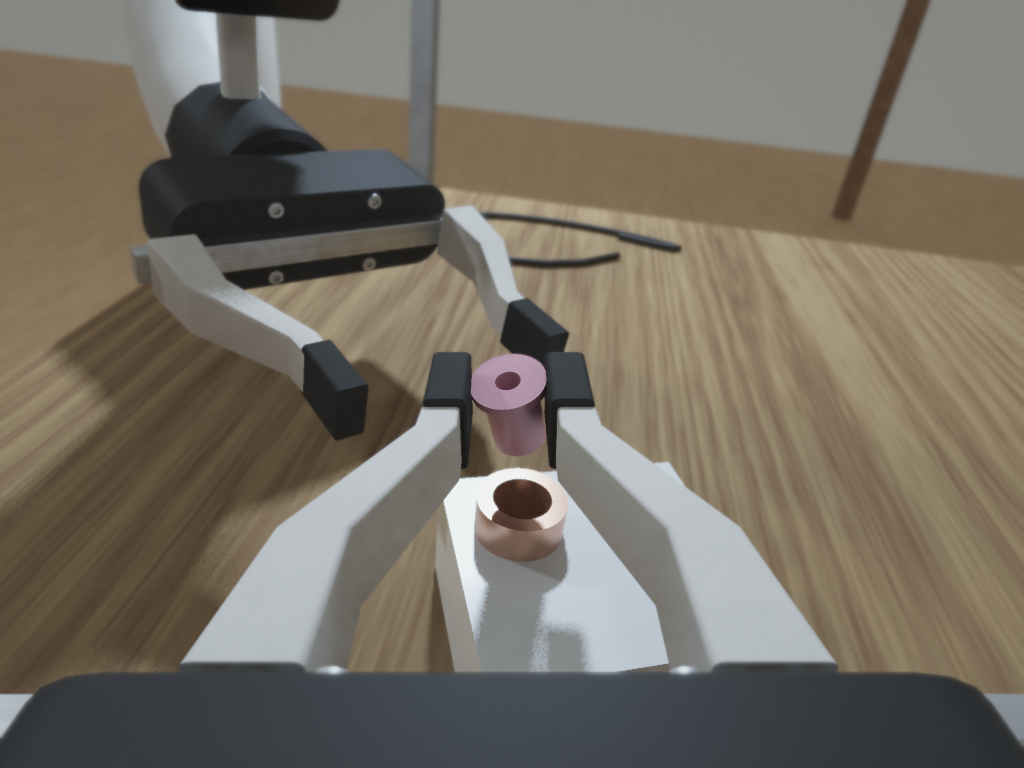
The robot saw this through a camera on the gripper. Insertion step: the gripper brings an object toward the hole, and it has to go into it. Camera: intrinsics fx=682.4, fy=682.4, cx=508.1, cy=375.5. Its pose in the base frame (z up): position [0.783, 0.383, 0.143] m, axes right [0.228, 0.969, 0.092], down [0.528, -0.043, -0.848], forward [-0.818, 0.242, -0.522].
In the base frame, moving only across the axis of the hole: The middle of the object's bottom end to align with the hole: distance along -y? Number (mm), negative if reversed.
-0.4
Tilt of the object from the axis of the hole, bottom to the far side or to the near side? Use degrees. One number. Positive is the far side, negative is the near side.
14
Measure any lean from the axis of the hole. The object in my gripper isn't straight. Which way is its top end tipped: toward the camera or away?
Toward the camera.
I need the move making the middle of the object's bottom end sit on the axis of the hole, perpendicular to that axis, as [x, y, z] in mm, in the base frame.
[6.2, 0.4, 0.0]
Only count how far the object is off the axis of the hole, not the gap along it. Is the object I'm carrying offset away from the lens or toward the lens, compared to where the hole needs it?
It's offset away from the lens.
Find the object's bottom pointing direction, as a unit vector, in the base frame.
[-0.16, 0.29, -0.95]
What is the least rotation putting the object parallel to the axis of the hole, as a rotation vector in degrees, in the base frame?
[-17, -9, 0]
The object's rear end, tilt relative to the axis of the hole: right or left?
left
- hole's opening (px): [522, 498]
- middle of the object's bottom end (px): [519, 435]
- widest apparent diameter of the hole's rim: 60 px
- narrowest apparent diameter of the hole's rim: 40 px
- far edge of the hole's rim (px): [524, 478]
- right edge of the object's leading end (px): [546, 435]
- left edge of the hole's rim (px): [492, 494]
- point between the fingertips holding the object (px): [508, 384]
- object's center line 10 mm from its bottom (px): [513, 404]
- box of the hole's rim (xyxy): [492, 478, 552, 519]
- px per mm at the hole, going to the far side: 3.0
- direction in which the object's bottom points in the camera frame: [0.15, 0.71, 0.69]
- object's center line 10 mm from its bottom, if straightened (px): [524, 398]
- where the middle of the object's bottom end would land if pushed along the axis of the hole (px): [514, 480]
